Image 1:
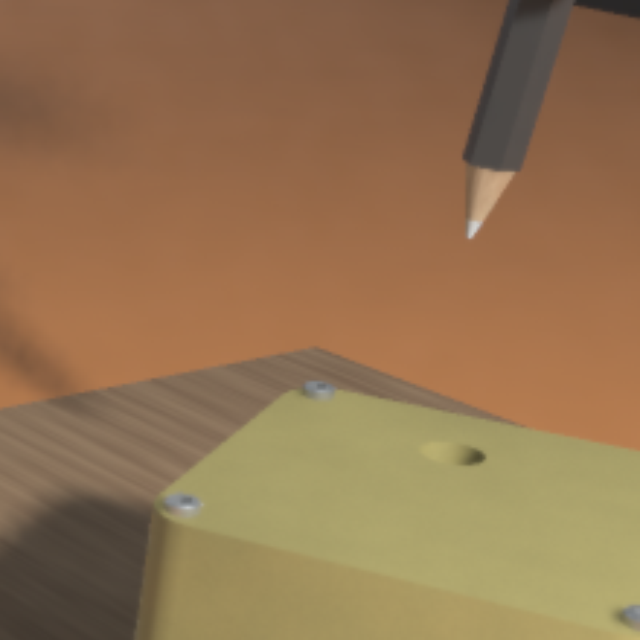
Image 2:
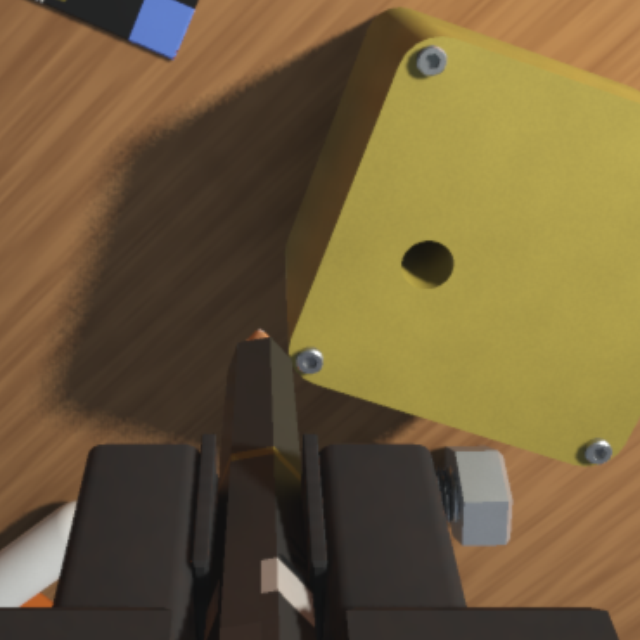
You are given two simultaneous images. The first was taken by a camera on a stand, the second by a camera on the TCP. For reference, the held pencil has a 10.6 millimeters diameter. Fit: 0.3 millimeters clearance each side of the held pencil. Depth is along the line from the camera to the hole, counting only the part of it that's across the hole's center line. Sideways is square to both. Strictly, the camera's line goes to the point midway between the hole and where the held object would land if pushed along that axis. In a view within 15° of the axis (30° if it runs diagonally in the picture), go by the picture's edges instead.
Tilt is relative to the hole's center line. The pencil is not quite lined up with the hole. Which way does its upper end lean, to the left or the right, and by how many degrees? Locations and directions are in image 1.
To the right, 5°
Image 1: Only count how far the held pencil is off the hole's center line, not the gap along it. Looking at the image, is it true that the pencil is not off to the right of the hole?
Yes
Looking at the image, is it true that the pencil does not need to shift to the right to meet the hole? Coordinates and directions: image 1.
No
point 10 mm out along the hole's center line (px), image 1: (463, 399)
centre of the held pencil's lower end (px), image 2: (259, 332)
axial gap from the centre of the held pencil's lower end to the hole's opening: 29.7 mm
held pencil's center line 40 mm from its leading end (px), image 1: (537, 14)
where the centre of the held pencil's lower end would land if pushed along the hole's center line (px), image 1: (437, 389)
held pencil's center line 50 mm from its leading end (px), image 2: (259, 501)
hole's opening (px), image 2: (427, 265)
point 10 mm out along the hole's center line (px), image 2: (436, 285)
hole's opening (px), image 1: (452, 453)
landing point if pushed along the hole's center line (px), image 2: (261, 264)
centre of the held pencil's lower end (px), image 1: (468, 237)
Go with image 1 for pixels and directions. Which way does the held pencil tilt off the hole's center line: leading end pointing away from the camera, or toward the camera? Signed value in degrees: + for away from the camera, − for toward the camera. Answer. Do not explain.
0
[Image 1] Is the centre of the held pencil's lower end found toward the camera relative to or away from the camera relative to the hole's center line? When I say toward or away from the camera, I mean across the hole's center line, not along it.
away
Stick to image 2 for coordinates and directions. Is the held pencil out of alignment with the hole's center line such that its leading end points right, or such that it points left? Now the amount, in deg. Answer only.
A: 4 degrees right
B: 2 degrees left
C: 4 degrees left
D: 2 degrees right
B
